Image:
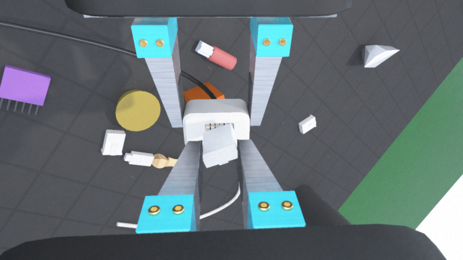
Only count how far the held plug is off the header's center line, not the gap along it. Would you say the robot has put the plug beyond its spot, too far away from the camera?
No
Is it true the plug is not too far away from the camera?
Yes
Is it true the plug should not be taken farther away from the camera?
No
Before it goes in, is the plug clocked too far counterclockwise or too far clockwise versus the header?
counterclockwise
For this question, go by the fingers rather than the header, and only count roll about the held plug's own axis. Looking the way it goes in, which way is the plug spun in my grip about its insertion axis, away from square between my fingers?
Counterclockwise
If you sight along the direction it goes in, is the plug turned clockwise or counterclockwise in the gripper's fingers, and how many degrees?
Counterclockwise, 19 degrees
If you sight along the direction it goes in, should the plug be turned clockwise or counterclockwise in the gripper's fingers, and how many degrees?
Clockwise, 19 degrees
